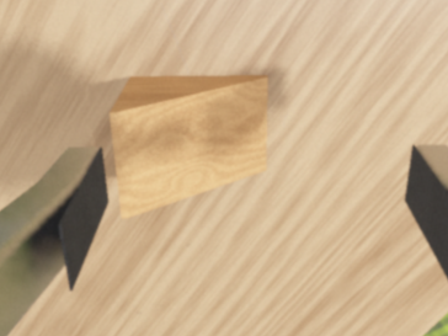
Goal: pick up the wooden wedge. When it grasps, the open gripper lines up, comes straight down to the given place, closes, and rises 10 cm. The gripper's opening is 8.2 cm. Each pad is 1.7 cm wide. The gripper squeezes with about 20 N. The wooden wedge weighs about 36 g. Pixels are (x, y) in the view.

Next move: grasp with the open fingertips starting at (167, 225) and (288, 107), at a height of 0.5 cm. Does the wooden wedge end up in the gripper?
No.
